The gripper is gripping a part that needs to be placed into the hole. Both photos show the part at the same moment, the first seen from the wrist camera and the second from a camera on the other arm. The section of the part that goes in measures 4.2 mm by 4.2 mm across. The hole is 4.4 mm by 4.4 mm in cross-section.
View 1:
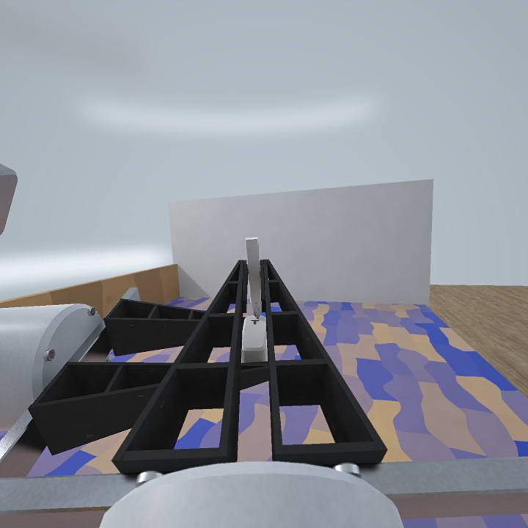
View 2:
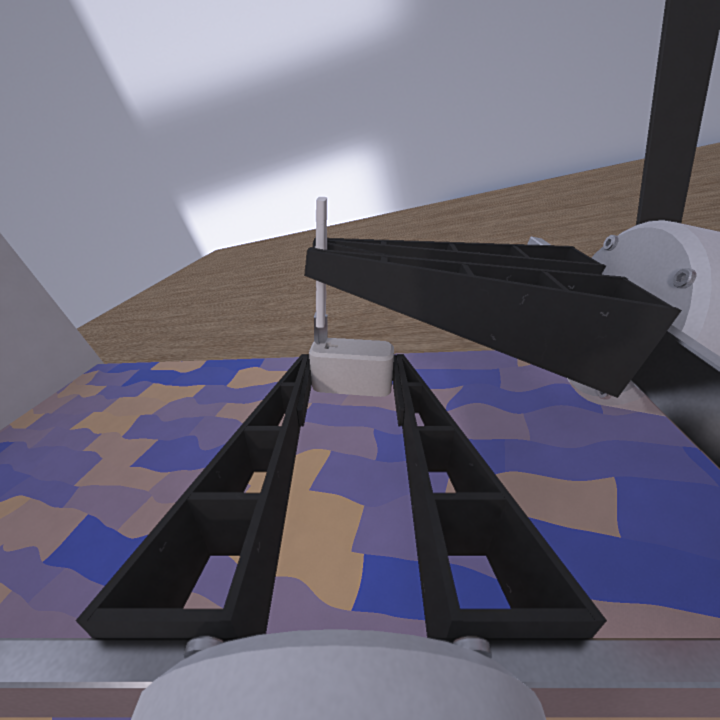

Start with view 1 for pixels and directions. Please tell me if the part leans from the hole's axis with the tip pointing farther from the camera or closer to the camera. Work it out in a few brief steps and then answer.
If it were straight, the part would be seen about 56° from end-on
It's seen about 52° from end-on
Its tail end leans 56 - 52 = 4° closer to the camera, so its tip points farther from the camera
Answer: farther

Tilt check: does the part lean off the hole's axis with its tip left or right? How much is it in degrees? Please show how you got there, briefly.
Tip at (257, 317)
30 mm back along its center line: (253, 269)
If it were straight, that would be at (255, 268)
The difference has a component of 2.0 px left
At about 1.96 px/mm, that's 2.0 / 1.96 = 1.0 mm
Its tail end leans asin(1.0 / 30) = 2° that way, so its tip points right
Answer: right, 2°

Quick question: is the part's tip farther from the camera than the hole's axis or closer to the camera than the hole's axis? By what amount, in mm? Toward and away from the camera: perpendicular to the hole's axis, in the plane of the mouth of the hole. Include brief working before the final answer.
View 1: tip at (257, 317), hole at (254, 322)
View 2: tip at (321, 342), hole at (331, 345)
Let g be the gap along the axis, d the offset away from view 1's camera, and s the offset to the right in view 1
s ≈ 1.6 mm
In view 1 it looks 2.4 mm out along the axis: 0.82 g + 0.57 d = 2.4
In view 2 it looks -3.7 mm across the axis (right is positive): -0.99 d + 0.12 s = -3.7
Solving: g = 0.2 mm, d = 3.9 mm
Answer: farther, 3.9 mm
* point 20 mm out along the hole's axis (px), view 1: (253, 289)
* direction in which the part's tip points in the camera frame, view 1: [0.05, 0.89, 0.45]
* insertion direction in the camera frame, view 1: [0.02, 0.92, 0.38]
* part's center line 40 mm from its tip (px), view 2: (321, 224)
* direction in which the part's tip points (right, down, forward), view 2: [-0.07, 0.82, 0.57]
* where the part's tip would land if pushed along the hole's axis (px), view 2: (321, 343)
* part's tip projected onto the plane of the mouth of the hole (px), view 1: (257, 317)

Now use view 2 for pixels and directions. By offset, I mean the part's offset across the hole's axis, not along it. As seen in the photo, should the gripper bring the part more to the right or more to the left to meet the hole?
It should bring it more to the right.

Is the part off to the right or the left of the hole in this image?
The left
